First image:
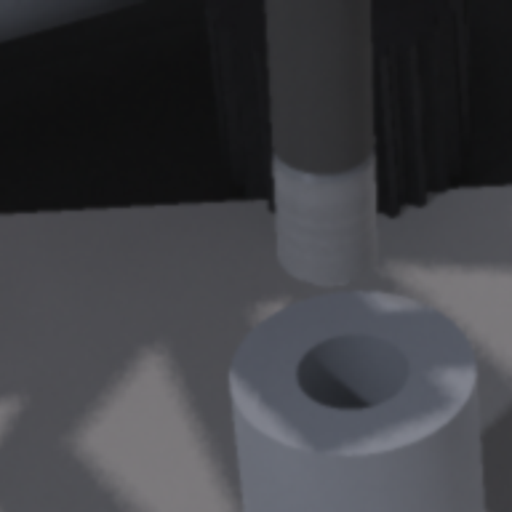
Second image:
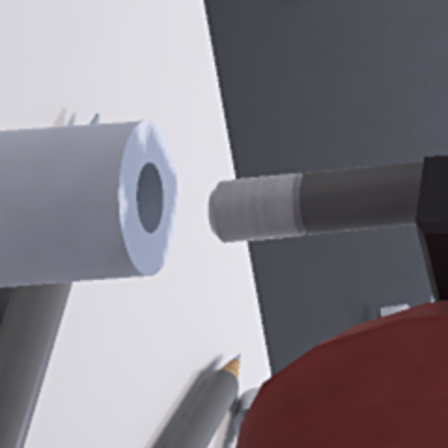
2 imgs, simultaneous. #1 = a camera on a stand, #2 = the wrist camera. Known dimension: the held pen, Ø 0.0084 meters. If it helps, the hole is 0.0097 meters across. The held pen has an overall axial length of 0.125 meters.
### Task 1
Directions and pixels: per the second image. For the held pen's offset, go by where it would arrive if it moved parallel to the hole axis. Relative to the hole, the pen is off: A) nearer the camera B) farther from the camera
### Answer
A

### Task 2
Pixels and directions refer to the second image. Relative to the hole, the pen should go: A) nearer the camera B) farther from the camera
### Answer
B

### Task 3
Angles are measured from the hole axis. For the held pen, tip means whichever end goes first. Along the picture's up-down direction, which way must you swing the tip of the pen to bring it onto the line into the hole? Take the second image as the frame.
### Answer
Upward

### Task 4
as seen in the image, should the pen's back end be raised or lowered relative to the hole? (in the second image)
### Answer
it should be lowered.

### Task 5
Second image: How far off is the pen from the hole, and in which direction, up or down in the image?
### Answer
2.7 mm down

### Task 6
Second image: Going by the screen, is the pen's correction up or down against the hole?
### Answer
The correction is up on the screen.

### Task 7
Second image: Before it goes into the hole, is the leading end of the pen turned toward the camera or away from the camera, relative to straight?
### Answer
away

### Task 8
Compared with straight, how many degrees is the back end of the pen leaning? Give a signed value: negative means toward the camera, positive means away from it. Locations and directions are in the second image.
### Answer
-2°
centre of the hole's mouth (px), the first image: [353, 371]
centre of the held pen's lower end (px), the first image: [327, 262]
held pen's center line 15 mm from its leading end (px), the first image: [322, 119]
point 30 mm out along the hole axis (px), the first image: [329, 92]
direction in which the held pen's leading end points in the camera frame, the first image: [-0.03, 0.68, 0.74]
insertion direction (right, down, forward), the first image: [0.01, 0.66, 0.75]
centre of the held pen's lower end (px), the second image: [216, 212]
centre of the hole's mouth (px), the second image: [150, 197]
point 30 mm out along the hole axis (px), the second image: [369, 181]
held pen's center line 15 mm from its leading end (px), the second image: [326, 201]
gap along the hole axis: 9.7 mm
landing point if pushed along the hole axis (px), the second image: [144, 217]
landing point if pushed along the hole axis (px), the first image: [335, 348]

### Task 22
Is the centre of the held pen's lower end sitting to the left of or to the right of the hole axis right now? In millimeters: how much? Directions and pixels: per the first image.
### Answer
1.3 mm left

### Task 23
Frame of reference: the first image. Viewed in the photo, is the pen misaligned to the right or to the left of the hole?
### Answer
Left
